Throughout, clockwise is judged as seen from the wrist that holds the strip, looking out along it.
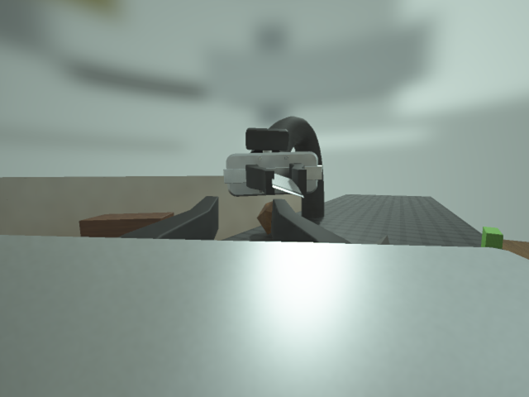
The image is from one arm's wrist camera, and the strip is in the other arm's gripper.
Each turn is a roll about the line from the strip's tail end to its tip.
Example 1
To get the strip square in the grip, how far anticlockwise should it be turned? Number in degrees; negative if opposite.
-20
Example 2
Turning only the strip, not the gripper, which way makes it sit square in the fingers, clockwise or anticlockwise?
Clockwise
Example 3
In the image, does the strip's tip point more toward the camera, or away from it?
Toward
